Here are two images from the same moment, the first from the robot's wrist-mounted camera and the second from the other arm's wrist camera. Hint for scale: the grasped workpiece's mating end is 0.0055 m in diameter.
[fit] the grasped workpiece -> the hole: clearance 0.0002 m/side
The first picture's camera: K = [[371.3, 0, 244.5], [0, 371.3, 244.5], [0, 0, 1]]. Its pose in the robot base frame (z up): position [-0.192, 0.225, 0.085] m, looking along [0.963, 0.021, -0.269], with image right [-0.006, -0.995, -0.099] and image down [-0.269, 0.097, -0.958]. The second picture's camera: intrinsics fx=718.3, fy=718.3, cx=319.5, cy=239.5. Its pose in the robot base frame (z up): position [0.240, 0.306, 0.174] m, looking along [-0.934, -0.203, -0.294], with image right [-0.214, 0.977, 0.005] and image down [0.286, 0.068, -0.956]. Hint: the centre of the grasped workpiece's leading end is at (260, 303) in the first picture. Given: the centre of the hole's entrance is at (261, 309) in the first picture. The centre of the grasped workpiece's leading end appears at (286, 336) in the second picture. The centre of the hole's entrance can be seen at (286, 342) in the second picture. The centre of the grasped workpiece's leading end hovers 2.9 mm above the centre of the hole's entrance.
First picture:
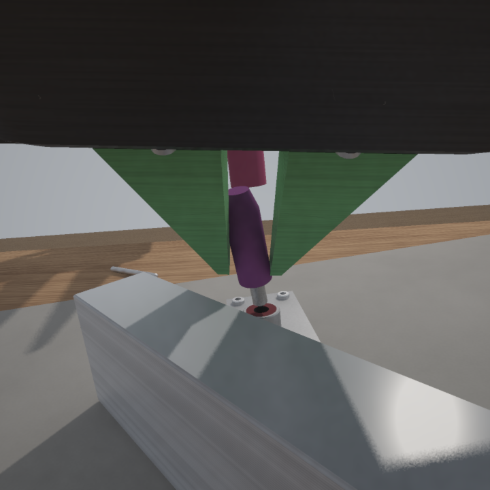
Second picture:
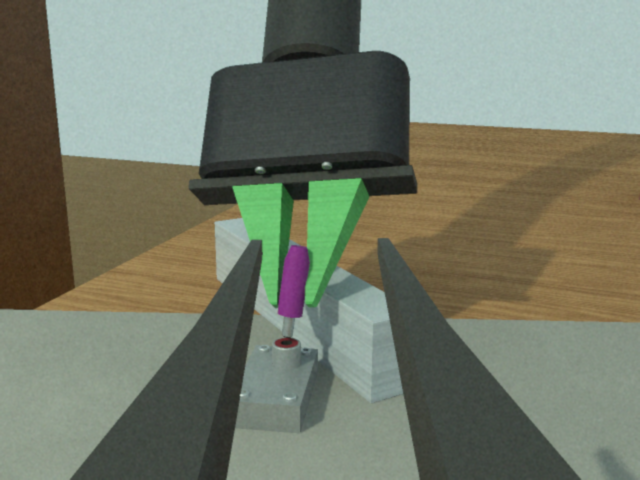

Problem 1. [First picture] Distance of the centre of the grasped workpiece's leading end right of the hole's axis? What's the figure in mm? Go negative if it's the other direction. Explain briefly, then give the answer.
Leading end at (260, 303), hole at (261, 309)
Gap along the axis ≈ 2.9 mm
Pushed straight in, it lands at (261, 310)
Its miss has a component of 0.1 px left
Scale that way ≈ 2.69 px/mm
Offset = 0.1 / 2.69 = 0.0 mm
Final answer: 0.0

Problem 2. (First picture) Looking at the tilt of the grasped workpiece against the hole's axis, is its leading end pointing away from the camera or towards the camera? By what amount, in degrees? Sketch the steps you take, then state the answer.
If it were straight, the grasped workpiece would be seen about 65° from end-on
It's seen about 54° from end-on
Its tail end leans 65 - 54 = 11° towards the camera, so its leading end points away from the camera
Final answer: away, 11 deg

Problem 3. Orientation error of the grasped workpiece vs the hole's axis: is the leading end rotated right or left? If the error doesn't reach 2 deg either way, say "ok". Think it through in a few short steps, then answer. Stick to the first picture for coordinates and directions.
Leading end at (260, 303)
30 mm back along its center line: (245, 230)
If it were straight, that would be at (253, 224)
The difference has a component of 8.2 px left
At about 2.94 px/mm, that's 8.2 / 2.94 = 2.8 mm
Its tail end leans asin(2.8 / 30) = 5° that way, so its leading end points right
Final answer: right

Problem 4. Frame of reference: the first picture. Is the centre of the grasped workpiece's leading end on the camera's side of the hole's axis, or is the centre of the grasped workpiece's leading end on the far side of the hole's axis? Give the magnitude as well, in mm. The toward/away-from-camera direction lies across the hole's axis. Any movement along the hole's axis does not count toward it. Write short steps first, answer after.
The first picture: leading end at (260, 303), hole at (261, 309)
The second picture: leading end at (286, 336), hole at (286, 342)
Let g be the gap along the axis, d the offset away from the first picture's camera, and s the offset to the right in the first picture
s ≈ 0.0 mm
In the first picture it looks 2.3 mm out along the axis: 0.9 g + 0.43 d = 2.3
In the second picture it looks 2.9 mm out along the axis: 0.9 g - 0.41 d + 0.11 s = 2.9
Solving: g = 2.9 mm, d = -0.7 mm
Final answer: camera's side, 0.7 mm

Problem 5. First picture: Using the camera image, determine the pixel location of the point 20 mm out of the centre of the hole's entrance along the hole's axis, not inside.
(256, 258)

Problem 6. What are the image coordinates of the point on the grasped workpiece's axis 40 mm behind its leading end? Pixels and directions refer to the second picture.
(298, 255)

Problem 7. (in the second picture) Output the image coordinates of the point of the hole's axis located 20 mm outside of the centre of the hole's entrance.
(286, 304)

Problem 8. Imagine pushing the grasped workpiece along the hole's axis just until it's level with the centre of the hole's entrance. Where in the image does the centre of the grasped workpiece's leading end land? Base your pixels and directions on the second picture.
(286, 342)
